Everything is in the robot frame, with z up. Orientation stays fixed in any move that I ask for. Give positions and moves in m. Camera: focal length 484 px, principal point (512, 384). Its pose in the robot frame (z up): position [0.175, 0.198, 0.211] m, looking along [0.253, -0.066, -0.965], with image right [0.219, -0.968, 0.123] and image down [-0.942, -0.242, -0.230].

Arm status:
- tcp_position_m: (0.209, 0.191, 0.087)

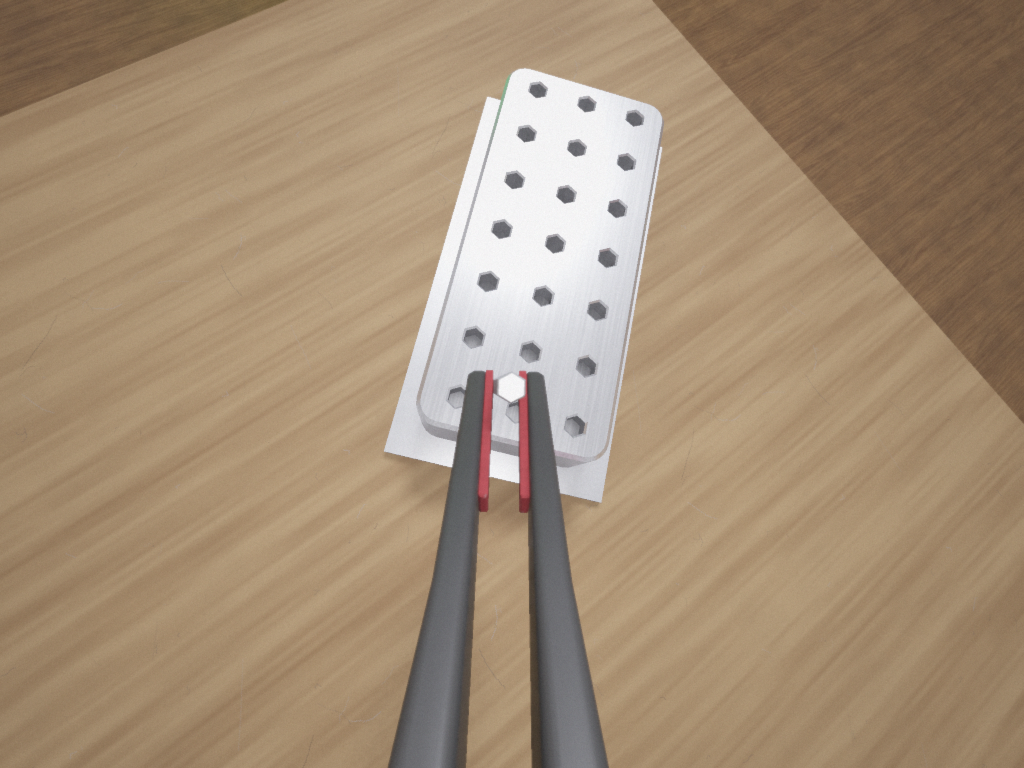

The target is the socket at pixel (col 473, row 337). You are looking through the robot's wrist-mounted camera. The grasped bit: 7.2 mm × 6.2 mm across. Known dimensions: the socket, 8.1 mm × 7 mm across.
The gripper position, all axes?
(0.209, 0.191, 0.087)
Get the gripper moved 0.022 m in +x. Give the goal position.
(0.231, 0.191, 0.087)
